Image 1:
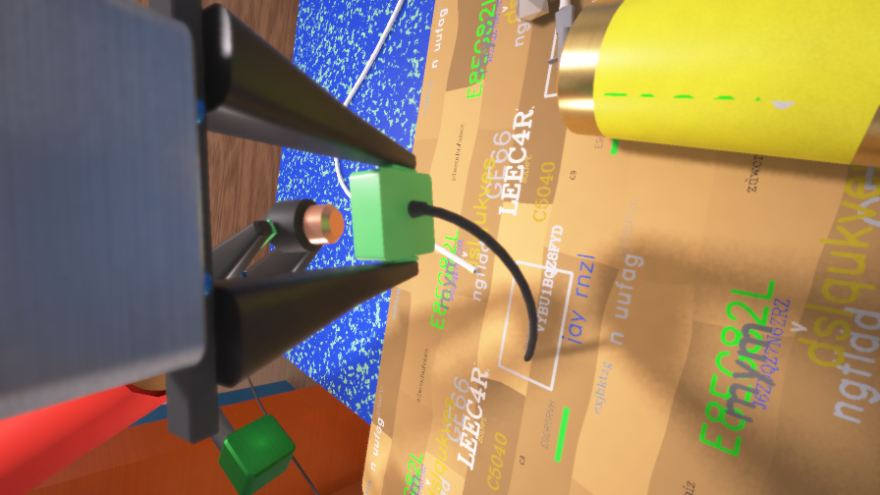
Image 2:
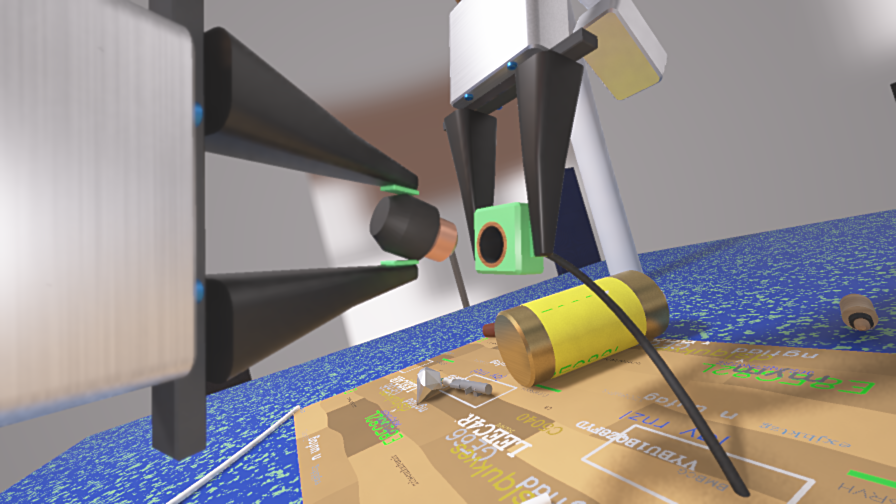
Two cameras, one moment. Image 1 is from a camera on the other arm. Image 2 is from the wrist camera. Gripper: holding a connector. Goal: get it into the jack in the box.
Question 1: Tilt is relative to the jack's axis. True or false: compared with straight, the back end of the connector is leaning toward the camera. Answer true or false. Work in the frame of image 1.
true

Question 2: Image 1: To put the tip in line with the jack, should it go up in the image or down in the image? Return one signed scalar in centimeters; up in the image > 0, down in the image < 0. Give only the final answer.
+0.42

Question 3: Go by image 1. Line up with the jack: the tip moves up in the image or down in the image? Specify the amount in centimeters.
Up, 0.42 cm
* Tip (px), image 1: (337, 223)
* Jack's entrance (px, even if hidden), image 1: (381, 211)
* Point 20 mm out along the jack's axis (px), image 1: (348, 213)
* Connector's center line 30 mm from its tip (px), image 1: (281, 226)
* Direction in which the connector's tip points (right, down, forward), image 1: [0.97, -0.04, -0.25]
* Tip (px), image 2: (448, 244)
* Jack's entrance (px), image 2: (491, 244)
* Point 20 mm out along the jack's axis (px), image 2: (457, 244)
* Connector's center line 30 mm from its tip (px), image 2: (389, 220)
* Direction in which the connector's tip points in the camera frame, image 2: [0.79, 0.31, 0.53]
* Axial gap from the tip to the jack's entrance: 2.77 cm
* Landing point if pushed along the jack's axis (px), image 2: (496, 244)
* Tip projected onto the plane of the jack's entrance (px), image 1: (382, 221)

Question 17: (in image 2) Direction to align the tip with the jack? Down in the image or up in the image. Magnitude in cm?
Down, 0.02 cm

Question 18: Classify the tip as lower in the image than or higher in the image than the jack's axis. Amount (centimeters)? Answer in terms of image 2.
Higher, 0.02 cm
